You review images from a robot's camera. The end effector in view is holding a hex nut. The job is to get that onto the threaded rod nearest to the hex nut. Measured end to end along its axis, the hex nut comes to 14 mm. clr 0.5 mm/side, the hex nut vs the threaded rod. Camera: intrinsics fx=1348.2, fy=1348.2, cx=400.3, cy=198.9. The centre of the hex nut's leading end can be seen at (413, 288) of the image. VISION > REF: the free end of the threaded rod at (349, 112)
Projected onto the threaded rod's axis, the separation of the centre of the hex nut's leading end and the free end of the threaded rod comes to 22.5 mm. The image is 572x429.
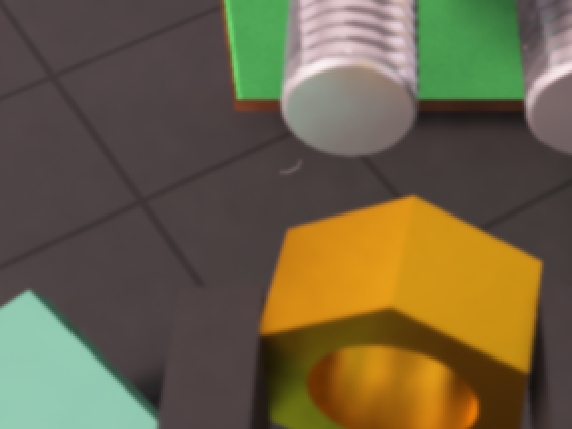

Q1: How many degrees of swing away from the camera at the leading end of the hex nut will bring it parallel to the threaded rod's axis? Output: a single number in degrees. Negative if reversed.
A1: 0
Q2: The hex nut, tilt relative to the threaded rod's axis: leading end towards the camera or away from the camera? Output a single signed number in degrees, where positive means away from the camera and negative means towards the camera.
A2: 0
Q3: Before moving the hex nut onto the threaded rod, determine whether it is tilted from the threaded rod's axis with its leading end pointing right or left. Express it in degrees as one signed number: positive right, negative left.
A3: 9
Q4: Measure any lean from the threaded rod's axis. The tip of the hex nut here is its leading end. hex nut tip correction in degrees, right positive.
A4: -9
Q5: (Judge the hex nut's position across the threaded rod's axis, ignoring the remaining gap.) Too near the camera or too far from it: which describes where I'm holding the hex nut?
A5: Too far from it.
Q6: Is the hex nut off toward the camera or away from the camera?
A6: away from the camera
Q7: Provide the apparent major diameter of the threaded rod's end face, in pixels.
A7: 128 px
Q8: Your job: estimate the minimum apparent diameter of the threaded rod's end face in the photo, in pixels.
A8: 90 px
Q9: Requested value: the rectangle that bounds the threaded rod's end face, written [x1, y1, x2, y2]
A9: [285, 65, 413, 155]
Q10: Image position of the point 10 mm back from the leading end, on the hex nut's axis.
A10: (397, 367)
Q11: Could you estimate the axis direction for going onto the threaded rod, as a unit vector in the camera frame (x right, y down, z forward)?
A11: [0.00, -0.75, 0.66]
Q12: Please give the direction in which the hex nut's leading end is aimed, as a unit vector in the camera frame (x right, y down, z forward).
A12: [0.16, -0.74, 0.65]
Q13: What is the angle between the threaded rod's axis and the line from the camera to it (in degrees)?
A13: 45°
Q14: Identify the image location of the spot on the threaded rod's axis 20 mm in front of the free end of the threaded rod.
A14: (344, 249)
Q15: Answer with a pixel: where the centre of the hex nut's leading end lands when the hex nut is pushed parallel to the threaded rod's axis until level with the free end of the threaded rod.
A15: (412, 132)
